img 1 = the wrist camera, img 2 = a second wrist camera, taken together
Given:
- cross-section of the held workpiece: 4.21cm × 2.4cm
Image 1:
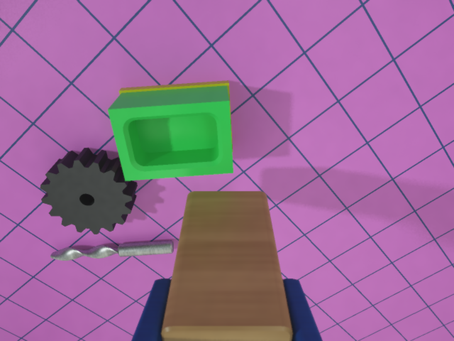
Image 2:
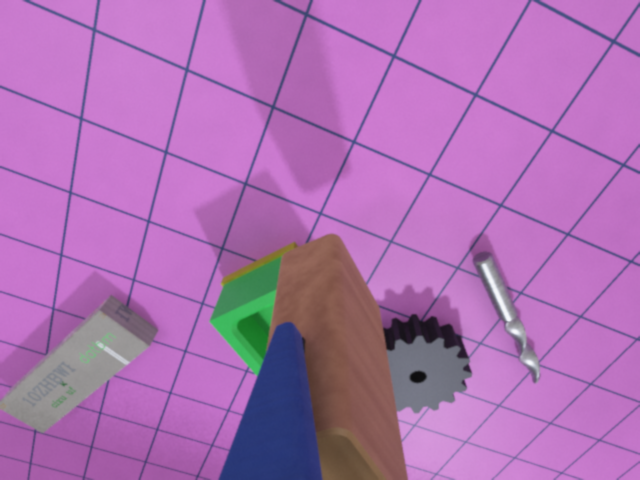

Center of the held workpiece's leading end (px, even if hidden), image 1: x=226, y=208
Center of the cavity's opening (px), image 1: x=174, y=143
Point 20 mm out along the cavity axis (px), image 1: x=169, y=161
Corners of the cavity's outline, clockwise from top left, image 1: x=125, y=122, x=215, y=115, x=219, y=162, x=135, y=168
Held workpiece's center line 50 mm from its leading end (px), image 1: x=226, y=281
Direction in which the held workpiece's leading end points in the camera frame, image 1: [0.00, -0.49, 0.87]
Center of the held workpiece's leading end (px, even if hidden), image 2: x=332, y=284
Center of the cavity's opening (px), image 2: x=283, y=349
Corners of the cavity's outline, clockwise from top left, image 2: x=231, y=326, x=281, y=303, x=333, y=371, x=285, y=390
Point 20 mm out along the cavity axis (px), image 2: x=278, y=384
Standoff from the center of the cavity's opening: 6 mm
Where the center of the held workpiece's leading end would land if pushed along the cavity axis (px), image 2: x=332, y=274
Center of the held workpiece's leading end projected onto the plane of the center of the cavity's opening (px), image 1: x=226, y=202

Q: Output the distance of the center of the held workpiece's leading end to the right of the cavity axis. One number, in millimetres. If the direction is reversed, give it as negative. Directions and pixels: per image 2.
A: 17

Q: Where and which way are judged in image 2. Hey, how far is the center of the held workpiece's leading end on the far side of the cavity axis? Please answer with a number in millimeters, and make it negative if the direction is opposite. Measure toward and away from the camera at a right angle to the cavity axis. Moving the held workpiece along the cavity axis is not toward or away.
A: -41

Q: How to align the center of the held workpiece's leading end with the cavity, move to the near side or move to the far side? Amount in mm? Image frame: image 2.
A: Far side, 41 mm

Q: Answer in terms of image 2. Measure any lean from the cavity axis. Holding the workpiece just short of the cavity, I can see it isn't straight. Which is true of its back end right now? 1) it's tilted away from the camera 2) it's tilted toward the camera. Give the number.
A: 1

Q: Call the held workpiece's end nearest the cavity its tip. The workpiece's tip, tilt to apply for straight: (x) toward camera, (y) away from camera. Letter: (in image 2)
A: y

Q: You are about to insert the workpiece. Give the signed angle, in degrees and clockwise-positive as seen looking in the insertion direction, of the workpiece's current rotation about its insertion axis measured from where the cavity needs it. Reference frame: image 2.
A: +3°

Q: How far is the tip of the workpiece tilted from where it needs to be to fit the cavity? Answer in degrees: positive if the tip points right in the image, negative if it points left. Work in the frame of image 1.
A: +2°

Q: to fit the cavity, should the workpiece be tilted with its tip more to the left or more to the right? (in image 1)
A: left

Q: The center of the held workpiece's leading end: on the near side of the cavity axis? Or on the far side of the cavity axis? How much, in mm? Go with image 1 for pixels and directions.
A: Far side, 34 mm

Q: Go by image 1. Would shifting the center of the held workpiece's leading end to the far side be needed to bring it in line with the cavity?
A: No

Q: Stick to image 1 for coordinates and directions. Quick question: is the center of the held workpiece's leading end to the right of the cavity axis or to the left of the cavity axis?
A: Right
